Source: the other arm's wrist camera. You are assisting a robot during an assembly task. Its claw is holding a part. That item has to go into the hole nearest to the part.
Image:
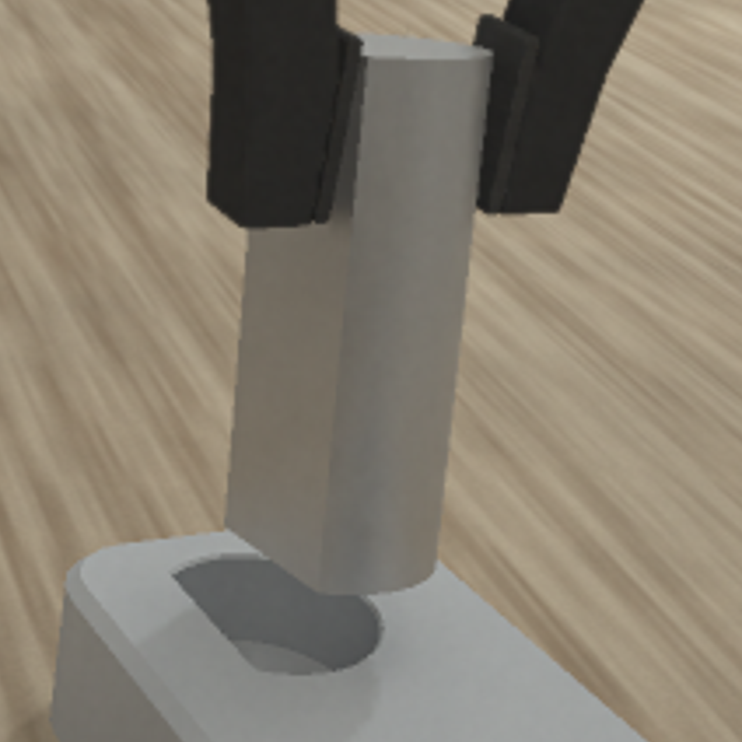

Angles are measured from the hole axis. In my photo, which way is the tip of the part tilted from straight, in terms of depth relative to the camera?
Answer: Toward the camera
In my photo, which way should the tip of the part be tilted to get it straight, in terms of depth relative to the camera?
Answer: Away from the camera
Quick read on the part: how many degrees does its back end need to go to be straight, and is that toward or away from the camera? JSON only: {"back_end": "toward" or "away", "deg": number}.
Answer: {"back_end": "toward", "deg": 7}
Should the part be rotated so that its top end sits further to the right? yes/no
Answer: yes
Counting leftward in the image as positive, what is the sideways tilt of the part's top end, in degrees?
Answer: 4°
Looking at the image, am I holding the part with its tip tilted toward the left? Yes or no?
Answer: No
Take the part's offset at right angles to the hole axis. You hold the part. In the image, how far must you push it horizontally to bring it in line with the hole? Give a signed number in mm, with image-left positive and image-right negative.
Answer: +5.1 mm
